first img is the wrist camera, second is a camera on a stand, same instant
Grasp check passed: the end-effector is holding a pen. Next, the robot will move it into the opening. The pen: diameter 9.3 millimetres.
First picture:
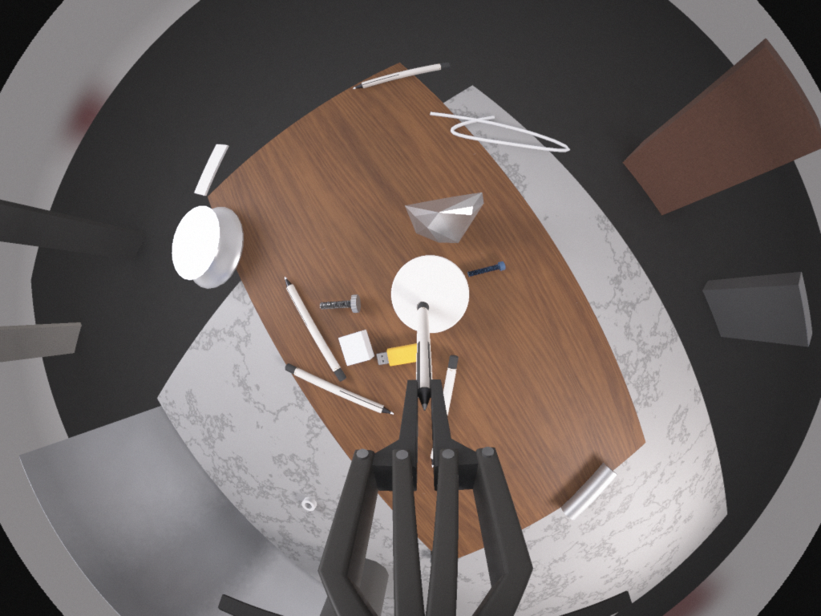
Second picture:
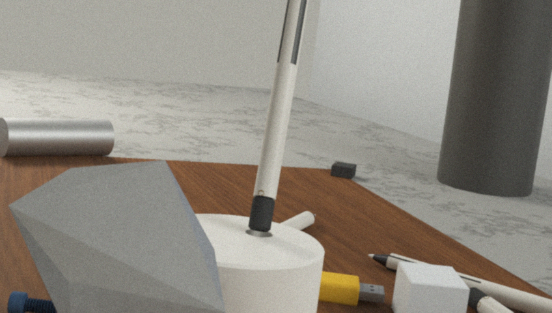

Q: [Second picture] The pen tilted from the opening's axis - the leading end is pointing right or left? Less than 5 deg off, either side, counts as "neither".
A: neither
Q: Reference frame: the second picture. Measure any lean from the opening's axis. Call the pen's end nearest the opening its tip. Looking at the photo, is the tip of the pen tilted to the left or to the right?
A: To the left.
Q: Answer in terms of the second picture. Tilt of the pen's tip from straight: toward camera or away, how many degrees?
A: Toward, 22.6°
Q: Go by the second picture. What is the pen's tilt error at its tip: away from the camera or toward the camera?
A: The tip is off by 22.6° toward the camera.
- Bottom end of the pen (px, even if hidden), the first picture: (422, 306)
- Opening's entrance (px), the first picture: (422, 307)
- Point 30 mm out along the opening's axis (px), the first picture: (421, 307)
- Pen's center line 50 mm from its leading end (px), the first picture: (423, 331)
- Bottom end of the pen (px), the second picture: (258, 230)
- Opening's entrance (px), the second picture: (259, 233)
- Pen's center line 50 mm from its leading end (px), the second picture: (278, 113)
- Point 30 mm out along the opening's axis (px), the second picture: (268, 161)
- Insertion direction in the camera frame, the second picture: [-0.12, 0.98, 0.17]
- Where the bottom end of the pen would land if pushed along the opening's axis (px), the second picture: (258, 233)
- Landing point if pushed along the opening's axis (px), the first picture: (422, 306)
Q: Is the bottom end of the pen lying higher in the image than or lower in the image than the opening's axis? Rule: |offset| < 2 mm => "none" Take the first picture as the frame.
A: none
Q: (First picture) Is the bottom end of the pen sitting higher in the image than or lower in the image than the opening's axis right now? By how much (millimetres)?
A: Higher, 1 mm
